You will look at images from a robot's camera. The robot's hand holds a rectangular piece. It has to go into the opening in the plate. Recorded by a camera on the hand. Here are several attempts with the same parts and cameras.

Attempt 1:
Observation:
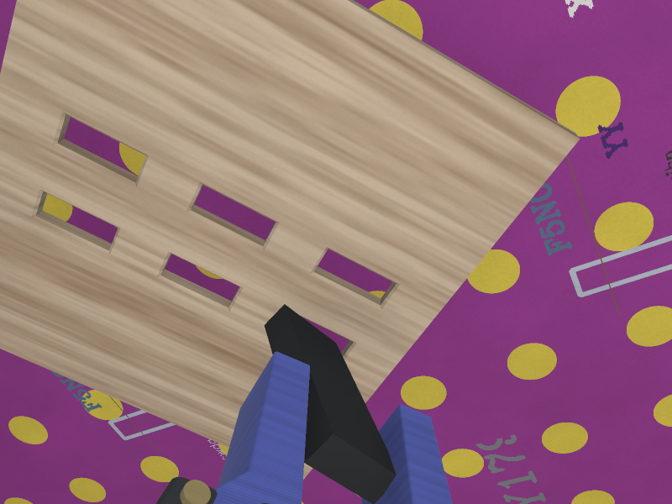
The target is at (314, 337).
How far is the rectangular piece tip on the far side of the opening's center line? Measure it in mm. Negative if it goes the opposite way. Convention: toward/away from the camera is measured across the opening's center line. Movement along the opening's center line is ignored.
-3.0

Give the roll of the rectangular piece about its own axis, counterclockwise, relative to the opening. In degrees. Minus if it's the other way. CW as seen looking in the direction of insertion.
-18

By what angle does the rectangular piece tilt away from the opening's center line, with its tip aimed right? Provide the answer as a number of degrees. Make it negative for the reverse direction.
-18

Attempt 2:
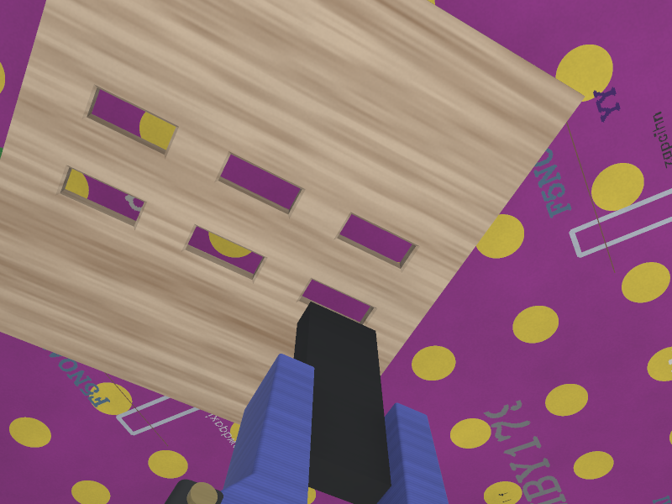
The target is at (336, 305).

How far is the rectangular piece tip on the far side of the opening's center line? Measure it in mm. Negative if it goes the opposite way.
0.0

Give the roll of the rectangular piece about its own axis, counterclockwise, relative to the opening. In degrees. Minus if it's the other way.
0

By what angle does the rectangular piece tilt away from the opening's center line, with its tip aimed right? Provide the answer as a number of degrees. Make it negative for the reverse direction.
0

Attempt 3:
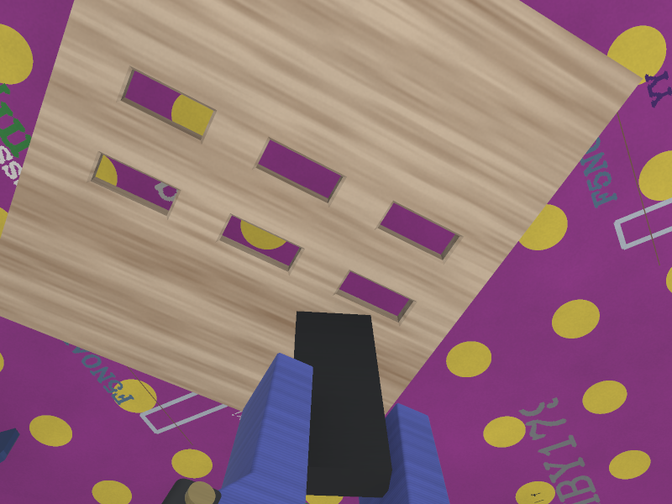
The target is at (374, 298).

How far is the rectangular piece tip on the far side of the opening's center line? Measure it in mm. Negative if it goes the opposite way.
4.3

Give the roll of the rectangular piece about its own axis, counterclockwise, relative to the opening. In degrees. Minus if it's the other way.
23

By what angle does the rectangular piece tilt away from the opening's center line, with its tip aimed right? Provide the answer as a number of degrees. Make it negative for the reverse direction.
-2

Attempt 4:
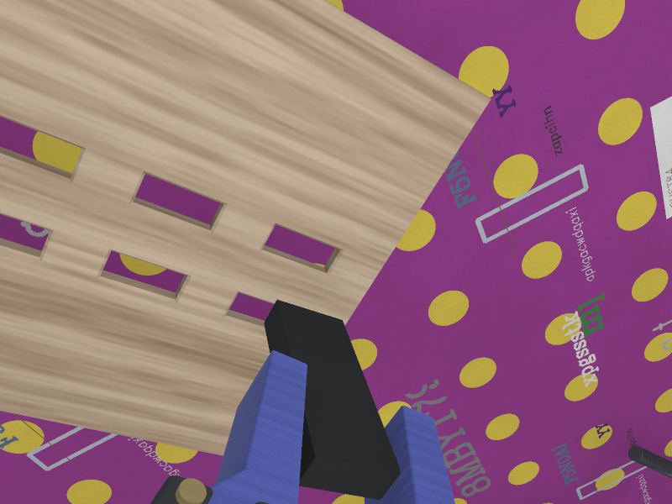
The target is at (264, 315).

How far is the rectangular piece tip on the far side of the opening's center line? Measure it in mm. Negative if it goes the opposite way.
-3.2

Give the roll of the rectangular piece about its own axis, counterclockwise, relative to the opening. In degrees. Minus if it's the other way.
1

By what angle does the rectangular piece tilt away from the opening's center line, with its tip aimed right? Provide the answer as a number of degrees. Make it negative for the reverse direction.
0

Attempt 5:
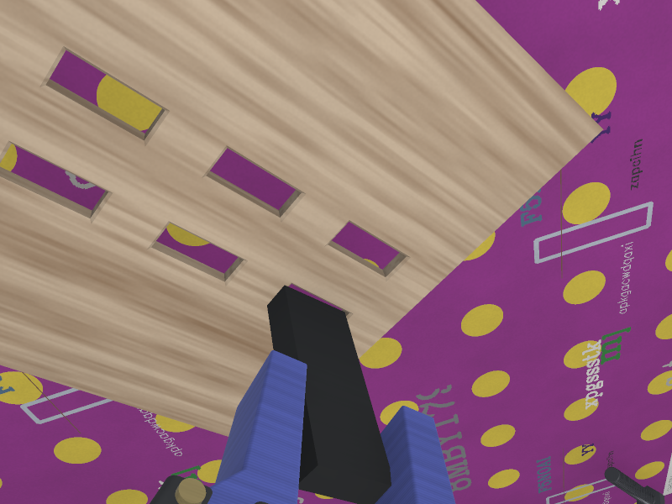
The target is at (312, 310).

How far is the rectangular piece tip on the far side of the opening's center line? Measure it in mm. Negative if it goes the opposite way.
-1.3

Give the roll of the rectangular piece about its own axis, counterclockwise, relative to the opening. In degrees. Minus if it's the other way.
2

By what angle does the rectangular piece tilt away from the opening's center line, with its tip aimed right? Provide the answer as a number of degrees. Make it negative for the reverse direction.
0

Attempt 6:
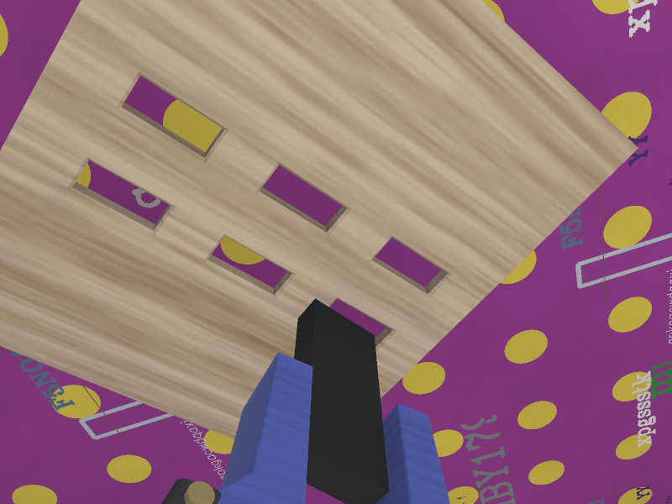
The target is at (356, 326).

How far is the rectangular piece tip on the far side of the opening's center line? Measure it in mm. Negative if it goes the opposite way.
-2.9

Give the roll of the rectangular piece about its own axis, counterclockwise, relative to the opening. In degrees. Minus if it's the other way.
1

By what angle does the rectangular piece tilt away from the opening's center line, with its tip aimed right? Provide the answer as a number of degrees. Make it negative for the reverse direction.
6

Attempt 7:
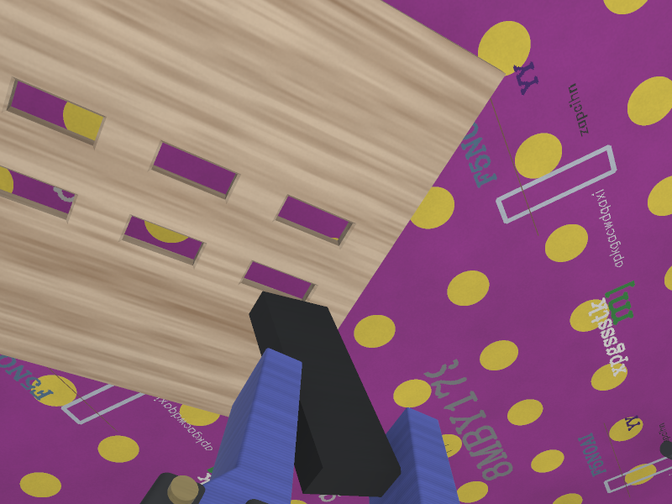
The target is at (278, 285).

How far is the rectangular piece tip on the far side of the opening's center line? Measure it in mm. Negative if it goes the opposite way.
-5.1

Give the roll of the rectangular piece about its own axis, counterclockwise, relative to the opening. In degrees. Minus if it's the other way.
-2

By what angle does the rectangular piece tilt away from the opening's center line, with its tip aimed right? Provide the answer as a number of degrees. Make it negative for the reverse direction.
-11

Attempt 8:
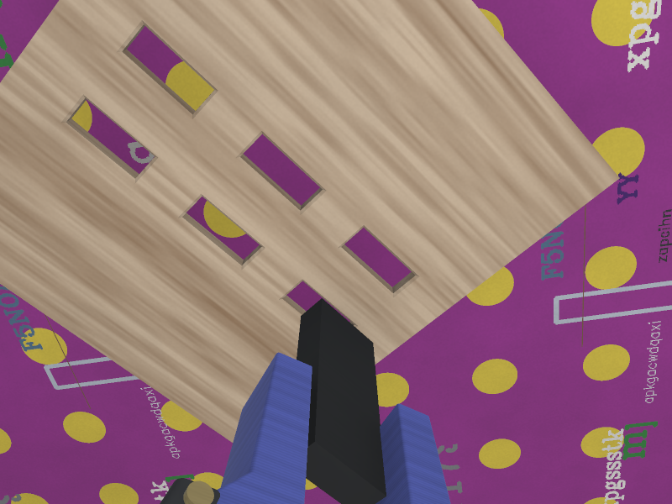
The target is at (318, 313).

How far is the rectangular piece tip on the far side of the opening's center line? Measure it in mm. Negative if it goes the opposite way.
1.9

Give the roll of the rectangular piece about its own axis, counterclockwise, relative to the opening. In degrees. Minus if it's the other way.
-1

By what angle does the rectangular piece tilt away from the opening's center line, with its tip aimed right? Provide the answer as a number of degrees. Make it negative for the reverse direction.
-1
